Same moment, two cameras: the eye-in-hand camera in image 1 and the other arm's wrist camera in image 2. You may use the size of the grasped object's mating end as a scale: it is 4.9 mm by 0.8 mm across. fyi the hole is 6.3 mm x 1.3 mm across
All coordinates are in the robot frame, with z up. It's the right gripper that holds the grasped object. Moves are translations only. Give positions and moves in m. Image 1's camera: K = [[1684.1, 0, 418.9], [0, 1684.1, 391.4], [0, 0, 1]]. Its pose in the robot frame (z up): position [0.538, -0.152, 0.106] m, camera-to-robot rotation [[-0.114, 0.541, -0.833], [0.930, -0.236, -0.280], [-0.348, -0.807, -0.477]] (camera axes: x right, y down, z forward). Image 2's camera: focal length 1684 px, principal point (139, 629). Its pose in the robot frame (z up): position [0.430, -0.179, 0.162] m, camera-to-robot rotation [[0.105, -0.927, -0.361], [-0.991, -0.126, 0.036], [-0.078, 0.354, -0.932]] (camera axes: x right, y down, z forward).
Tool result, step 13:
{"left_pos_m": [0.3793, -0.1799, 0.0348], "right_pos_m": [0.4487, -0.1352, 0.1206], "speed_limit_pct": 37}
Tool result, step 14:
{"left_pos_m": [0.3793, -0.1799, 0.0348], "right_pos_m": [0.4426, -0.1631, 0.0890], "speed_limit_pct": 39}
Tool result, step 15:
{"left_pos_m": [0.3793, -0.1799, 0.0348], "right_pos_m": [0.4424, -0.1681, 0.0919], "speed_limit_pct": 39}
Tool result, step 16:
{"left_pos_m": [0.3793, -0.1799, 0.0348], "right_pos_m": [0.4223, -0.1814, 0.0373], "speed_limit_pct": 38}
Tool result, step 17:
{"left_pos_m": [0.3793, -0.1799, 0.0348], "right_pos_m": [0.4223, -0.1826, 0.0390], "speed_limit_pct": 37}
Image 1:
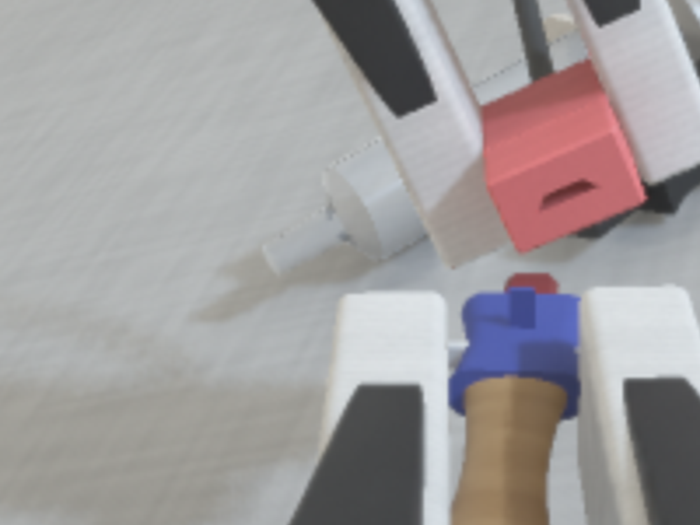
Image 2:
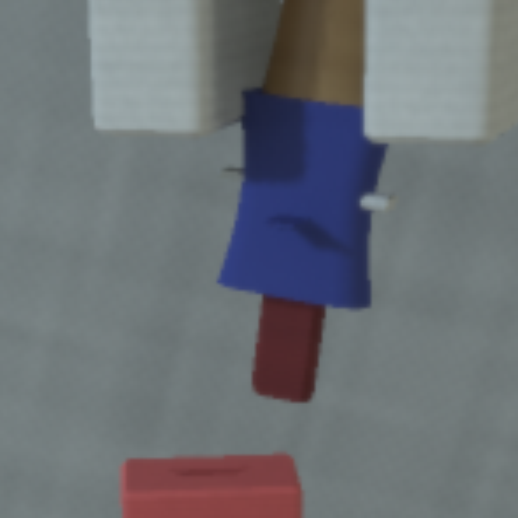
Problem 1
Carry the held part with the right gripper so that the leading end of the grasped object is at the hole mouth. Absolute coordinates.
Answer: [0.4173, -0.1781, 0.0437]
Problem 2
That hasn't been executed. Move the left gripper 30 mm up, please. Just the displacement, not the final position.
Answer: [0.0000, 0.0000, 0.0300]
